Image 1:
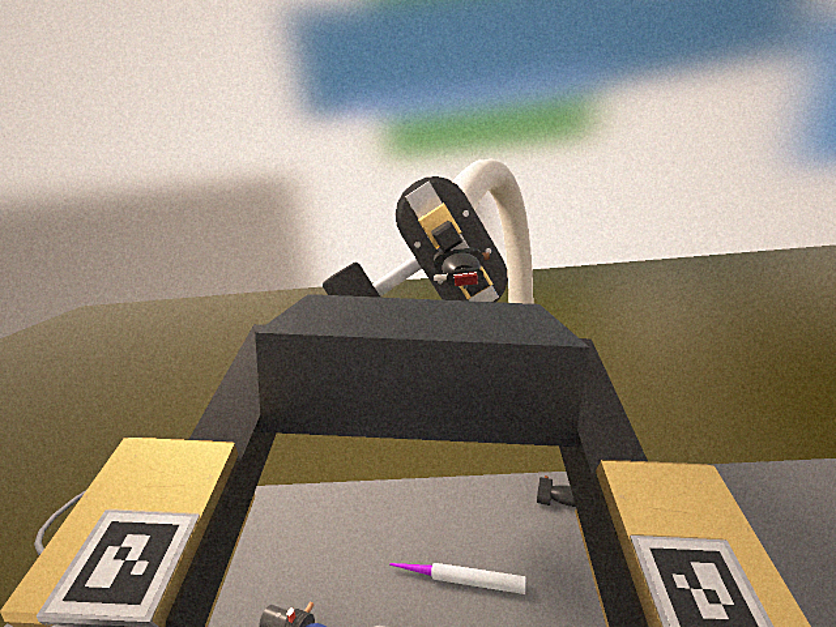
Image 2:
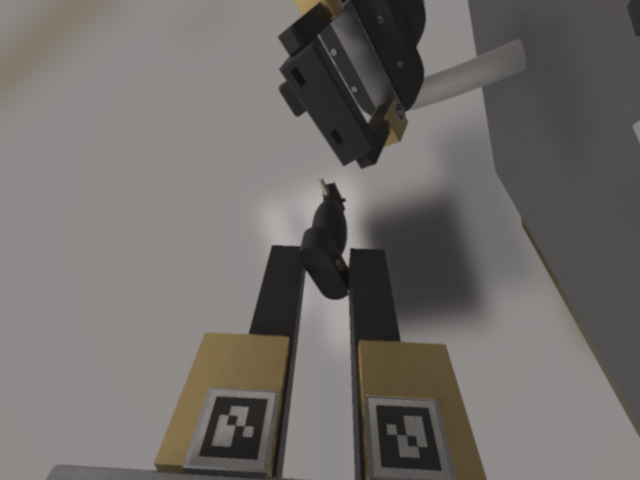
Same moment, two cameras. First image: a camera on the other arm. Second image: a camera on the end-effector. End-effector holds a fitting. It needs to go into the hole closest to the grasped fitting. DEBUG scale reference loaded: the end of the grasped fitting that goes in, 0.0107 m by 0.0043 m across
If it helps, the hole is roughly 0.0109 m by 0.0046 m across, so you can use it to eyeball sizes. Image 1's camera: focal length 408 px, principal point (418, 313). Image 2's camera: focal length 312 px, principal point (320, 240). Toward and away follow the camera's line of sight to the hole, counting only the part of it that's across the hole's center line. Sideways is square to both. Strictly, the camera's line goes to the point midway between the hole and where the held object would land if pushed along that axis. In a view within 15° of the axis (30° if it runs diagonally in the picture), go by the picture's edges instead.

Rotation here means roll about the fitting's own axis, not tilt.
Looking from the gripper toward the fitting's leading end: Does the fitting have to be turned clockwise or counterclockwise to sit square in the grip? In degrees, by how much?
clockwise, 26°
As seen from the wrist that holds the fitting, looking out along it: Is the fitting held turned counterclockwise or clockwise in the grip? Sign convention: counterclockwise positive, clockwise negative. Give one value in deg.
26
